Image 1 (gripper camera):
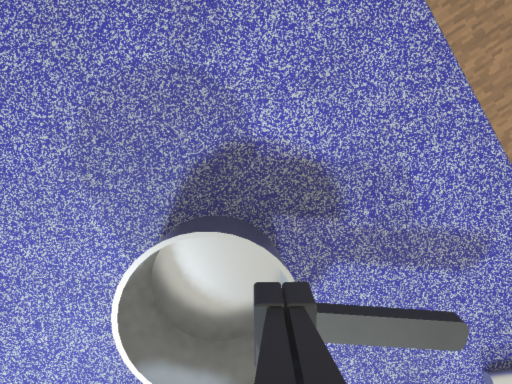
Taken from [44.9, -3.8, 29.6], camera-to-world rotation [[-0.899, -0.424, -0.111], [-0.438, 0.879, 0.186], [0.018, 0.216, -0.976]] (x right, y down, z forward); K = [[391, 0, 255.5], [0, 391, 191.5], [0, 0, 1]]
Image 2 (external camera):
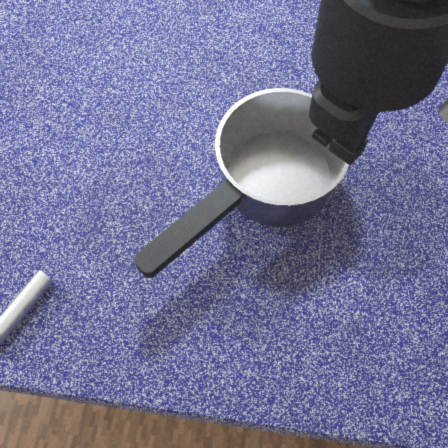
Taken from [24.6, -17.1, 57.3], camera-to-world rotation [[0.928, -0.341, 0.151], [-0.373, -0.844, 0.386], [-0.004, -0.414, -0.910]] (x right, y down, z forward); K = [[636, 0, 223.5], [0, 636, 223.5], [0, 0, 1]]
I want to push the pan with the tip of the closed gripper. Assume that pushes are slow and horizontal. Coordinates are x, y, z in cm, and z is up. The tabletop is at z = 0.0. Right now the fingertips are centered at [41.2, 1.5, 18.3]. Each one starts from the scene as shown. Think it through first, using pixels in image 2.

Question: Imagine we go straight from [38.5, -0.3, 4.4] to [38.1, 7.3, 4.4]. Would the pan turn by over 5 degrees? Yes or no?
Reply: Center of mass: [274, 169]
Path: [301, 257] to [263, 189]
Looking along the push, its line passes 2.5 cm left of the center of mass.
Pushing on the left turns it clockwise.
Answer: Yes

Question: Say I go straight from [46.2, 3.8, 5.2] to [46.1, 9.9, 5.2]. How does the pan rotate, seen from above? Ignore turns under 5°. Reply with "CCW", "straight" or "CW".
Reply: Center of mass: [274, 169]
Path: [360, 186] to [329, 134]
Looking along the push, its line passes 5.7 cm right of the center of mass.
Pushing on the right turns it counterclockwise.
Answer: CCW

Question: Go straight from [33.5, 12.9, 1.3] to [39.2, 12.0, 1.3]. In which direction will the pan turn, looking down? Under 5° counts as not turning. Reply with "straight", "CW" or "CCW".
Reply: Center of mass: [274, 169]
Path: [197, 172] to [253, 160]
Looking along the push, its line passes 2.1 cm left of the center of mass.
Pushing on the left turns it clockwise.
Answer: CW
